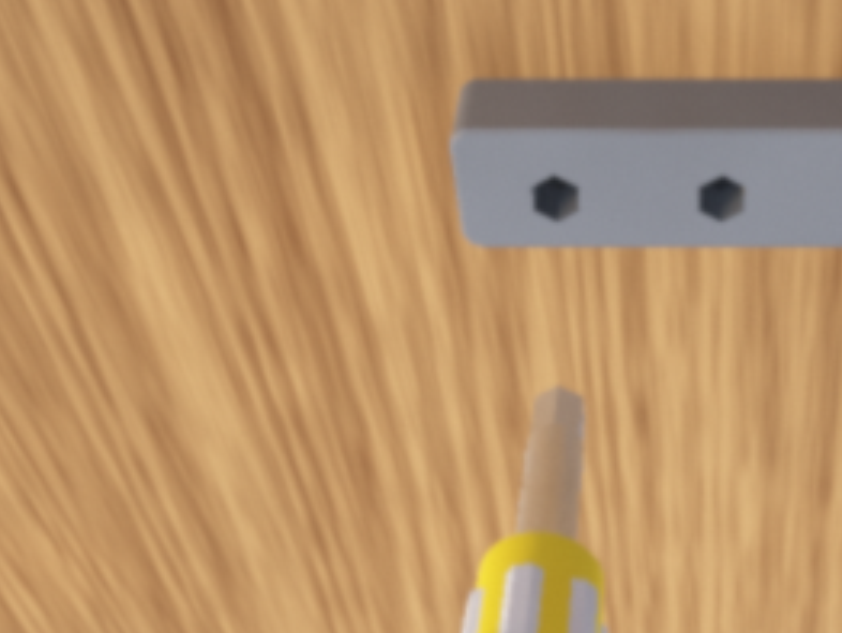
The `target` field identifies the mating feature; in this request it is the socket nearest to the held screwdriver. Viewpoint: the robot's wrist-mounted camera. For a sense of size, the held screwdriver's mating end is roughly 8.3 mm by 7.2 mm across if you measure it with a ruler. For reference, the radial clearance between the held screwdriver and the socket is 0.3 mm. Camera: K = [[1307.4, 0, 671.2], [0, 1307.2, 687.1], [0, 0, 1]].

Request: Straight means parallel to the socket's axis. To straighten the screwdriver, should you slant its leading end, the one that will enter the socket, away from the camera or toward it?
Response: toward
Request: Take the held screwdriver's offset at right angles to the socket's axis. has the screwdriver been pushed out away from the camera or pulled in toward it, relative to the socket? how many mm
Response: pushed out away from the camera, 2.5 mm
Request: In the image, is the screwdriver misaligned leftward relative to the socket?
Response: No
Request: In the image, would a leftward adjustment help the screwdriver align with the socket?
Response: Yes
